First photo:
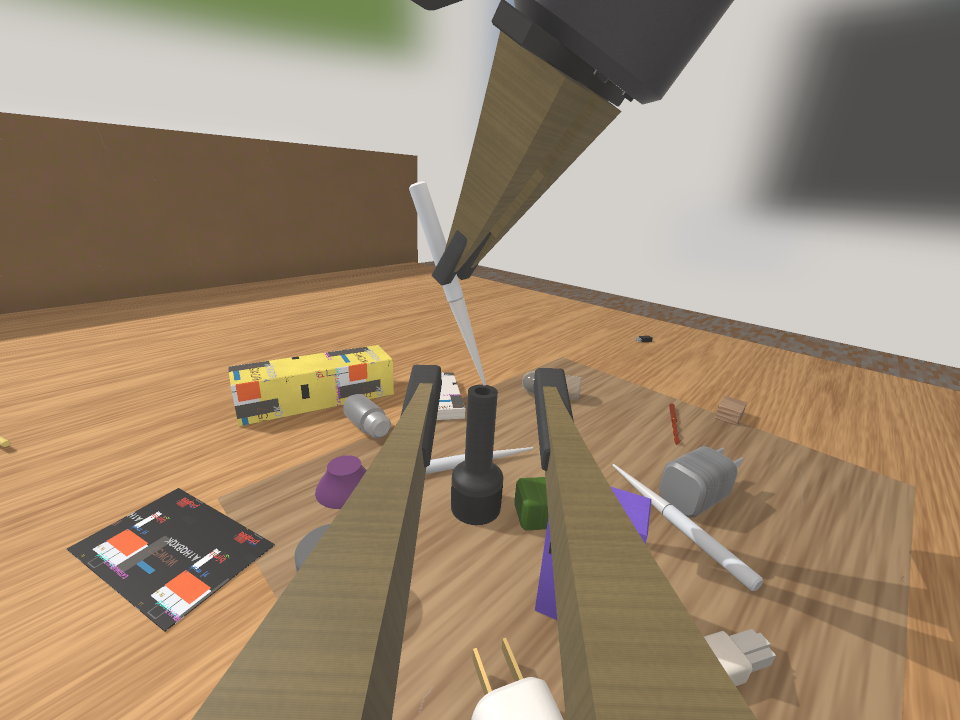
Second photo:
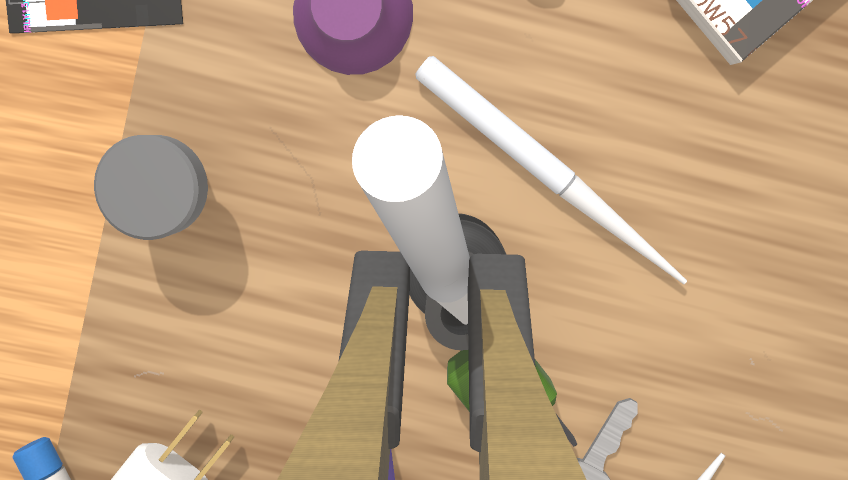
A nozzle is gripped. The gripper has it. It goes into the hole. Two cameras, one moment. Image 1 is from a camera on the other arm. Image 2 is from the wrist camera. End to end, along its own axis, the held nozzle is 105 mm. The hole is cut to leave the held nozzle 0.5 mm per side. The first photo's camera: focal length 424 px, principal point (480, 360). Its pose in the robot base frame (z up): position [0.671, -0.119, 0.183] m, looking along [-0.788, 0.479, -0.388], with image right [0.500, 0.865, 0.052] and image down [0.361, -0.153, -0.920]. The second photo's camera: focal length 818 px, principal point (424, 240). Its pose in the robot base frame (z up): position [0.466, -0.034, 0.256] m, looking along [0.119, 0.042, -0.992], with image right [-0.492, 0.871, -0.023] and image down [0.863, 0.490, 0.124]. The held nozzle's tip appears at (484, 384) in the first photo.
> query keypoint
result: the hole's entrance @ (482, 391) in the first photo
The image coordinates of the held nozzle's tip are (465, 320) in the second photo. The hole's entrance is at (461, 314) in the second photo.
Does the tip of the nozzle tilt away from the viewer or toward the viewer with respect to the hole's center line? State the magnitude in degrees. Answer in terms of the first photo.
6° toward

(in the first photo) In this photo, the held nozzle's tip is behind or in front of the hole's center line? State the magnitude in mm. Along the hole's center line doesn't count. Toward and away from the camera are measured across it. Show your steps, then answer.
The first photo: tip at (484, 384), hole at (482, 391)
The second photo: tip at (465, 320), hole at (461, 314)
Let g be the gap along the axis, d the offset away from the first photo's camera, and s the offset to the right in the first photo
s ≈ 0.9 mm
In the first photo it looks 3.4 mm out along the axis: 0.89 g + 0.45 d = 3.4
In the second photo it looks 0.8 mm across the axis (right is positive): 0.93 d + 0.38 s = 0.8
Solving: g = 3.6 mm, d = 0.5 mm
Answer: 0.5 mm behind

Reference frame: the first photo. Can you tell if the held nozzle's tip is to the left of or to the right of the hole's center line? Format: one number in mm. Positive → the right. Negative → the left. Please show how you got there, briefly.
Tip at (484, 384), hole at (482, 391)
Gap along the axis ≈ 3.5 mm
Pushed straight in, it lands at (484, 390)
Its miss has a component of 1.6 px to the right
Scale that way ≈ 1.86 px/mm
Offset = 1.6 / 1.86 = 0.9 mm
Answer: 0.9

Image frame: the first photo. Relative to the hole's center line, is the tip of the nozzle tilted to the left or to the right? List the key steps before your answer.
Tip at (484, 384)
50 mm back along its center line: (454, 295)
If it were straight, that would be at (490, 293)
The difference has a component of 36.1 px to the left
At about 2.01 px/mm, that's 36.1 / 2.01 = 18.0 mm
Its back end leans asin(18.0 / 50) = 21° that way, so its tip points to the right
Answer: right

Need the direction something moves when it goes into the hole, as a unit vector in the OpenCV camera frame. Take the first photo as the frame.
[-0.05, 0.92, 0.39]

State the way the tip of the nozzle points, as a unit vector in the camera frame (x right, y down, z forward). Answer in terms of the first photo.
[0.31, 0.91, 0.27]

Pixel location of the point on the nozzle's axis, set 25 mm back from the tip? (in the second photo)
(457, 301)

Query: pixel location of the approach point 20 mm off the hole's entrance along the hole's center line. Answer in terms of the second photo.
(463, 336)

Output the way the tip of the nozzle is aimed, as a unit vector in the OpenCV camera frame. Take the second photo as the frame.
[0.11, 0.24, 0.96]

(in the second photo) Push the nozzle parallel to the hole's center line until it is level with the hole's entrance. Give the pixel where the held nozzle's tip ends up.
(465, 317)
